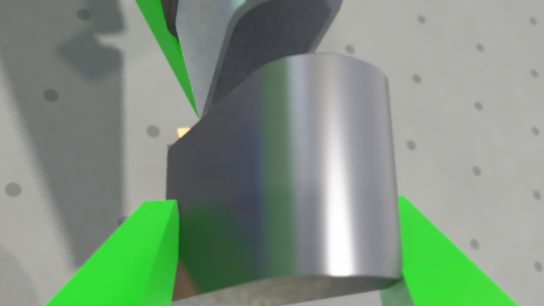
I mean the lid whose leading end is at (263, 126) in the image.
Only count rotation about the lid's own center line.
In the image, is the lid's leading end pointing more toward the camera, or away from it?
Away
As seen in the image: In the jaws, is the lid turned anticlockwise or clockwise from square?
Clockwise
